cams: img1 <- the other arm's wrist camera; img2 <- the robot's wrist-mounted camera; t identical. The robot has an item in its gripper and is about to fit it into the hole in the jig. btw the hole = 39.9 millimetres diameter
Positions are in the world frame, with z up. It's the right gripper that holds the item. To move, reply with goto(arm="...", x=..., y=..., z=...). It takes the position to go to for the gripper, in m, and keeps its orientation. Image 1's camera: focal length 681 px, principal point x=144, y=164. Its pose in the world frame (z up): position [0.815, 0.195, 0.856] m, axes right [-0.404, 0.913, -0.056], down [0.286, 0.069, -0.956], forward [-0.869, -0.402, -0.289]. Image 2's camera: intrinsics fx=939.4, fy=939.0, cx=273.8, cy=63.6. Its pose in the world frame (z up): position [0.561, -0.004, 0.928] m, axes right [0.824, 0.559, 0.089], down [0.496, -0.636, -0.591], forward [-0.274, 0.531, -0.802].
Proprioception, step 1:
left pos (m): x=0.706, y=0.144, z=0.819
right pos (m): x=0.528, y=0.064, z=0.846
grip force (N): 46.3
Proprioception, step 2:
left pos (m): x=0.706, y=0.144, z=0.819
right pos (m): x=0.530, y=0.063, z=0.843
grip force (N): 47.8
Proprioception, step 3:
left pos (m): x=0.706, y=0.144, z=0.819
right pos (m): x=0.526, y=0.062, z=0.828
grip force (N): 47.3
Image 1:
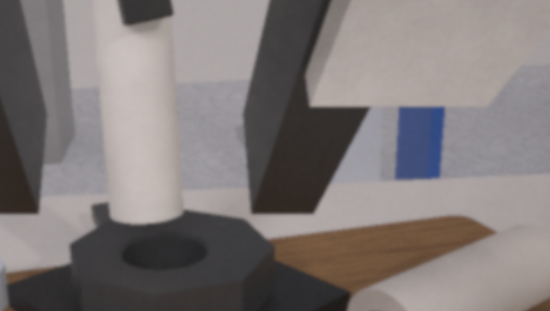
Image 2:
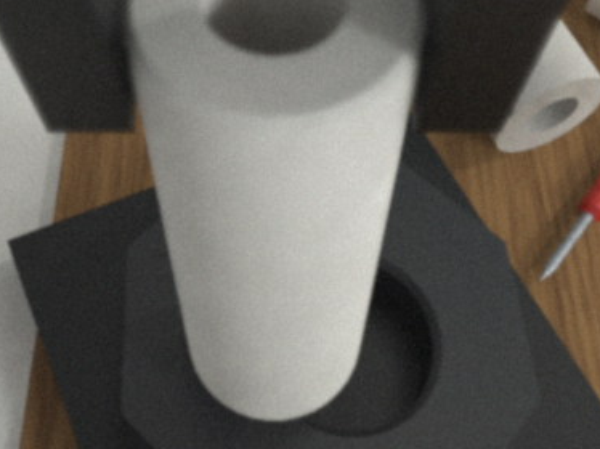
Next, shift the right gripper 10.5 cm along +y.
goto(arm="right", x=0.526, y=0.167, z=0.828)
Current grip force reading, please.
47.3 N
